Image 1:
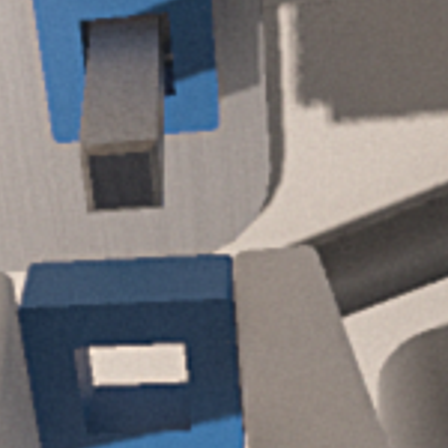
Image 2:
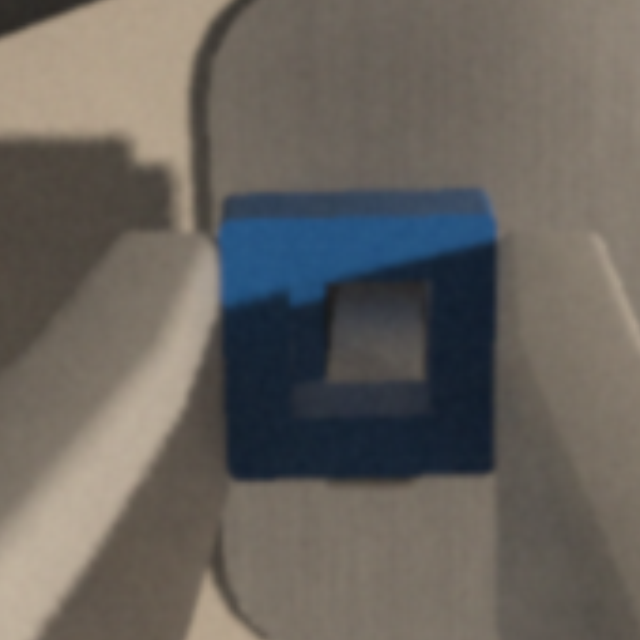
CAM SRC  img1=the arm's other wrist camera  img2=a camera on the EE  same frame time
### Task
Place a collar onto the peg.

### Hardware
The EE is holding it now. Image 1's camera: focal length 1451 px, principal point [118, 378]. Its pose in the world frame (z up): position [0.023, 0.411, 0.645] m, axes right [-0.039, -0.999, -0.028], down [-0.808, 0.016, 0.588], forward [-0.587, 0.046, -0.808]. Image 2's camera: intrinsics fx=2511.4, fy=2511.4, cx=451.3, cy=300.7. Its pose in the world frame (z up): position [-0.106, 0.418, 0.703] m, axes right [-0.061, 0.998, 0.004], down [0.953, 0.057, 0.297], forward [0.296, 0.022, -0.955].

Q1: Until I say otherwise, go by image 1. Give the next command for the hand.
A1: Swing the collar's tail end 3 degrees right, pivoting on its leading end. Move the collar 2.3 mm left and 12.3 mm to the near side. Then slide it straight on.
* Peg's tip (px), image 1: [121, 181]
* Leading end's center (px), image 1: [139, 341]
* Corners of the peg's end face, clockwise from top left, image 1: [87, 156], [148, 151], [154, 205], [94, 210]
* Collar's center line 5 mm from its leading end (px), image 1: [135, 374]
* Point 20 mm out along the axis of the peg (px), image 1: [114, 301]
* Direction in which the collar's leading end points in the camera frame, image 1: [0.08, -0.60, 0.80]
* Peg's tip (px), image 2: [372, 446]
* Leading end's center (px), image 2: [358, 317]
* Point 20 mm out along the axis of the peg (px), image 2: [364, 552]
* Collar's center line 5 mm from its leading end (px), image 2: [359, 339]
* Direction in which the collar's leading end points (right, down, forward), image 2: [-0.06, -0.29, 0.96]
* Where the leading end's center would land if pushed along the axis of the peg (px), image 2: [361, 285]
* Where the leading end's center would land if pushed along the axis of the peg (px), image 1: [140, 296]
